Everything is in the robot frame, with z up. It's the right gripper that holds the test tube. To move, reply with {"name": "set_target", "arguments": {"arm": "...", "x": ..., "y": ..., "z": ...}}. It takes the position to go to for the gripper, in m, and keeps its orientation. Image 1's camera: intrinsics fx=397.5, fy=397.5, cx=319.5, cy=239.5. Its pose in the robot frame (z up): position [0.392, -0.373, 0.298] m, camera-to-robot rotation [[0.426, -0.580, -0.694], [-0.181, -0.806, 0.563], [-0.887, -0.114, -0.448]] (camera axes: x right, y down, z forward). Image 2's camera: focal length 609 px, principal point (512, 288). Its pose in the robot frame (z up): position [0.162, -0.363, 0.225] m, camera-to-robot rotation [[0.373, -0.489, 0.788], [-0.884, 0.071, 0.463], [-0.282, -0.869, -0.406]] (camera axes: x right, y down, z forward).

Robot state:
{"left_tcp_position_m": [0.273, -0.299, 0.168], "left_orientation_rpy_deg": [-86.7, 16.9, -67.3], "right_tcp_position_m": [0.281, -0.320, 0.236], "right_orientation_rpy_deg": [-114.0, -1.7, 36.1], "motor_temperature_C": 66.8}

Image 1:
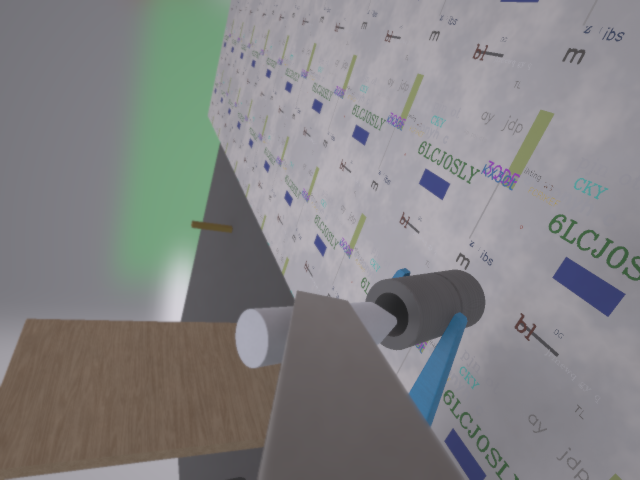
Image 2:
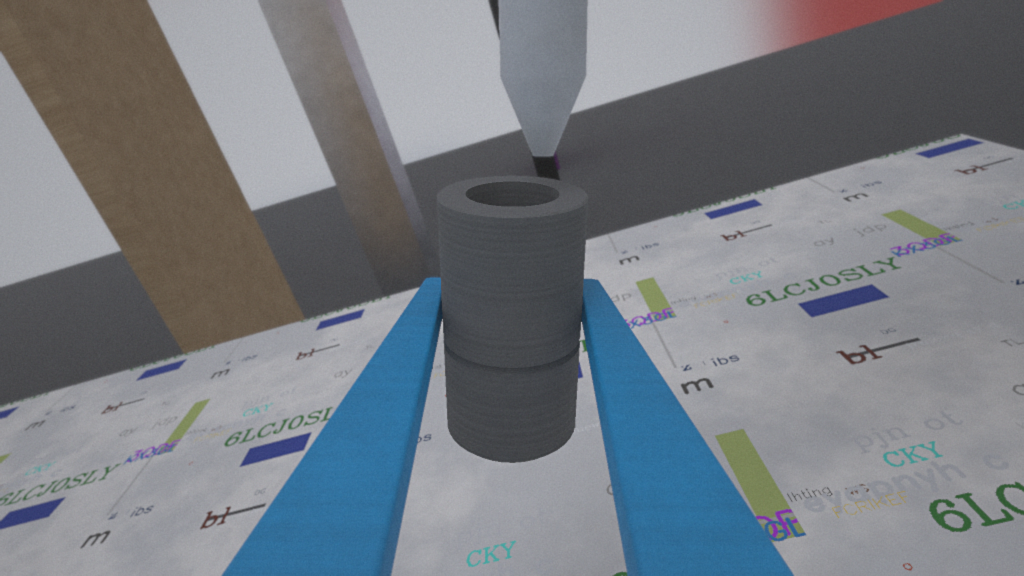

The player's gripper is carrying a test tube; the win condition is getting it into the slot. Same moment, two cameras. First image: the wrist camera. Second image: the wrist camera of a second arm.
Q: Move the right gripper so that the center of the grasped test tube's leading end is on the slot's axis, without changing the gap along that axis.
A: {"name": "set_target", "arguments": {"arm": "right", "x": 0.276, "y": -0.316, "z": 0.238}}
